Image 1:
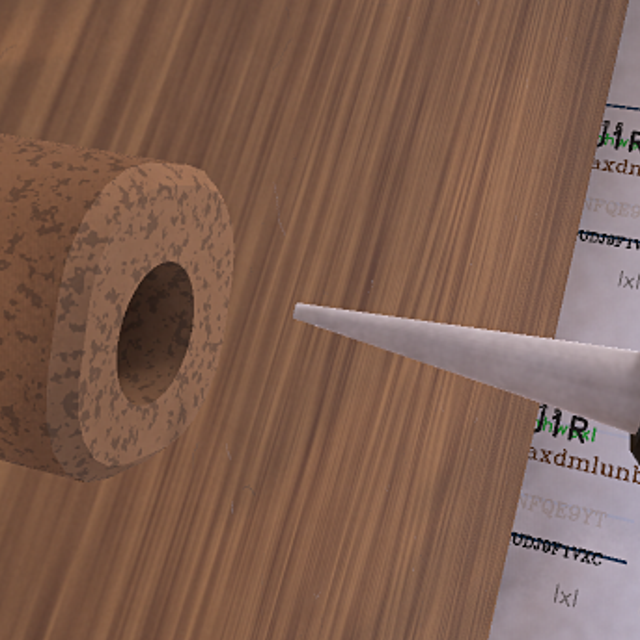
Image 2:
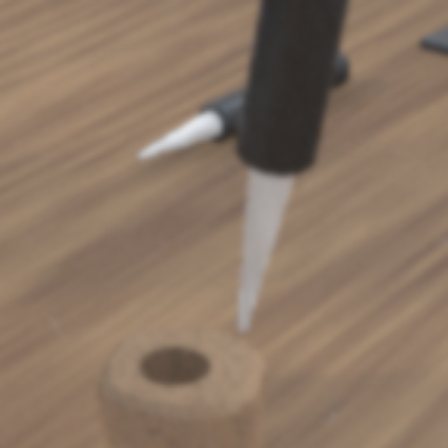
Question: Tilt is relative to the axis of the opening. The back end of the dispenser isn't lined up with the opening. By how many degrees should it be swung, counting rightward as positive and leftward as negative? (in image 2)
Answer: -8°

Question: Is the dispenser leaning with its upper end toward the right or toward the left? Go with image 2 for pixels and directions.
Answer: Its upper end is leaning toward the right.

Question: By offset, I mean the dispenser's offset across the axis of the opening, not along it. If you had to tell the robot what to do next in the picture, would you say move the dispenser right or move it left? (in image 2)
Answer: I'd say move it left.

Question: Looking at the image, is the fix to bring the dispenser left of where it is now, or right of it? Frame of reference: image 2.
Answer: The fix is to bring it left.

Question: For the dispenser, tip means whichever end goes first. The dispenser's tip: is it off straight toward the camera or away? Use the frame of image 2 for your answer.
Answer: Away, by 6°.

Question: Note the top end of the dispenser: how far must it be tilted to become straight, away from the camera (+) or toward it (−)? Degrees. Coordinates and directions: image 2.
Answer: 6°

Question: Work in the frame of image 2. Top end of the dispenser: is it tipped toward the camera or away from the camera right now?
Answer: toward
